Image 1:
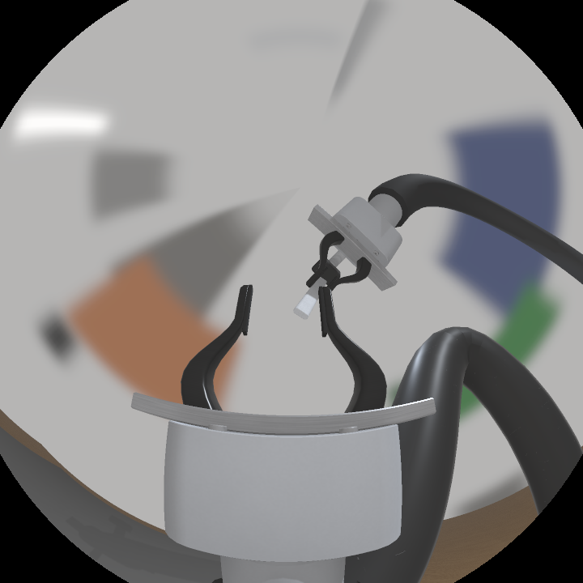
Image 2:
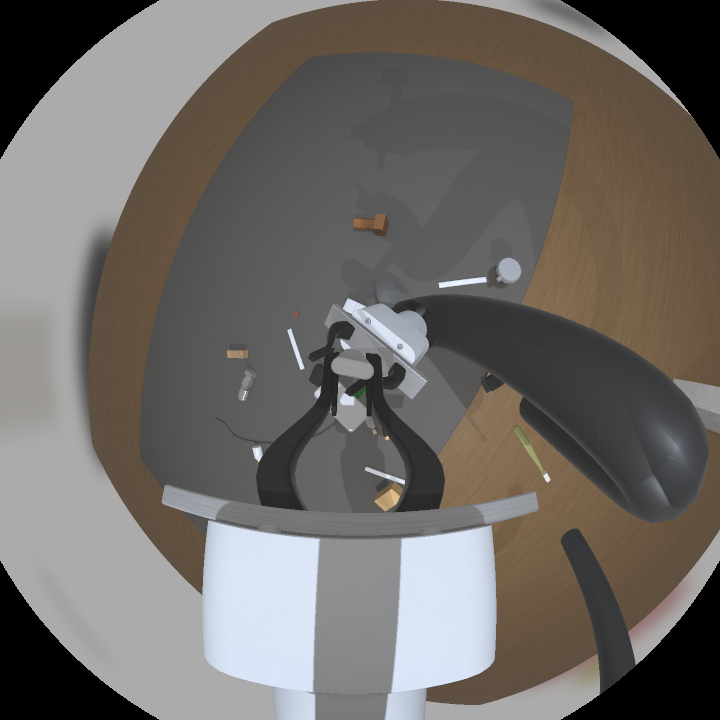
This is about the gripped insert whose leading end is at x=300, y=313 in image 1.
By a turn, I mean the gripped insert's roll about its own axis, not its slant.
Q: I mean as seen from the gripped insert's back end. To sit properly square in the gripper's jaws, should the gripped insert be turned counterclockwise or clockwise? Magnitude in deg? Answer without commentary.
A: 10° counterclockwise
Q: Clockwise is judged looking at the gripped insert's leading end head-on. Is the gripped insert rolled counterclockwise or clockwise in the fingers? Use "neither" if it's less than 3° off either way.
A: Counterclockwise
